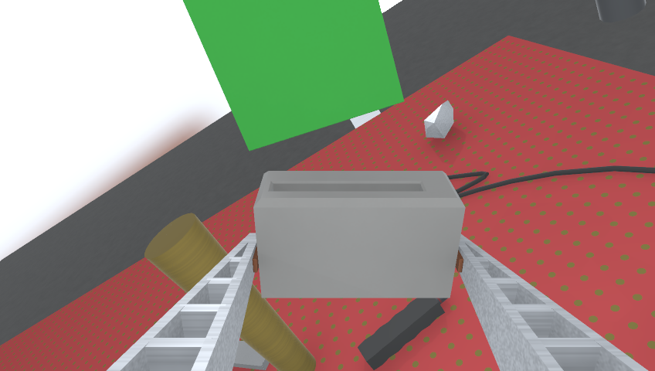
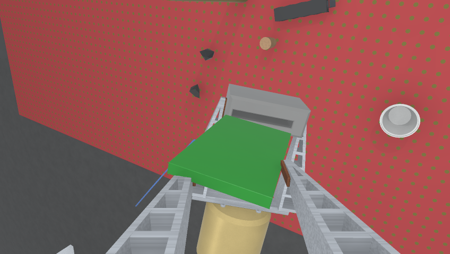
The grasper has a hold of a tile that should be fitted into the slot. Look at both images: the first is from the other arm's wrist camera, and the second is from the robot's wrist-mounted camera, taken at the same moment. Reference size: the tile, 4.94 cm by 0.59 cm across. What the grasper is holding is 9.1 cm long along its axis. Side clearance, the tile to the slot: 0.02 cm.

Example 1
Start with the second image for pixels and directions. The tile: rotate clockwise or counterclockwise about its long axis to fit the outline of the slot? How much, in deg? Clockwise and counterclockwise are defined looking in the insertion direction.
0.7 deg clockwise
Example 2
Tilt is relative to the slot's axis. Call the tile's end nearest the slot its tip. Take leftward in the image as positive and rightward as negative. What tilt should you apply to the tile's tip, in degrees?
15.0°
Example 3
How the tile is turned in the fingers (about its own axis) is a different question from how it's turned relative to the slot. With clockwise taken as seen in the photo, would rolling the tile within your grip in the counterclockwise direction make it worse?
No
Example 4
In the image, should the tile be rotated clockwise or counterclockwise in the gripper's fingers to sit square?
counterclockwise
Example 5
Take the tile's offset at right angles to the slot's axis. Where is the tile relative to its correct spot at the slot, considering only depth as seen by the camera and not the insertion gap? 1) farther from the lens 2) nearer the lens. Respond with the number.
2
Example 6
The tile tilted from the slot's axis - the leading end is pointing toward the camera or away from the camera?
Away
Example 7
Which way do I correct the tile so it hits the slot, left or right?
right
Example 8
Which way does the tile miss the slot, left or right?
left
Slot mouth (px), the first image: (346, 185)
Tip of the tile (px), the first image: (324, 124)
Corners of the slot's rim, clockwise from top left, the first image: (272, 181), (420, 181), (424, 190), (270, 190)
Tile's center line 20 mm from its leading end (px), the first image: (303, 60)
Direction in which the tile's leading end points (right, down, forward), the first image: [0.31, 0.85, 0.42]
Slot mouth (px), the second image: (262, 119)
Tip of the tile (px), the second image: (256, 127)
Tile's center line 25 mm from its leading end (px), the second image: (249, 138)
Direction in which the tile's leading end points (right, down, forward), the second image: [0.29, -0.28, 0.91]
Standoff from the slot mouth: 21.2 mm
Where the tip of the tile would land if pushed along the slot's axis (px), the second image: (253, 117)
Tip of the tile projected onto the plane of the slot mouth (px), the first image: (325, 185)
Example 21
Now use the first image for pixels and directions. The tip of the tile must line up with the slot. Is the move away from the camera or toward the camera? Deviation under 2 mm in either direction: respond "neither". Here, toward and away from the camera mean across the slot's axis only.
neither
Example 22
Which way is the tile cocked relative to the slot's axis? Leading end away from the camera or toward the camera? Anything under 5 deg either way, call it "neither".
neither
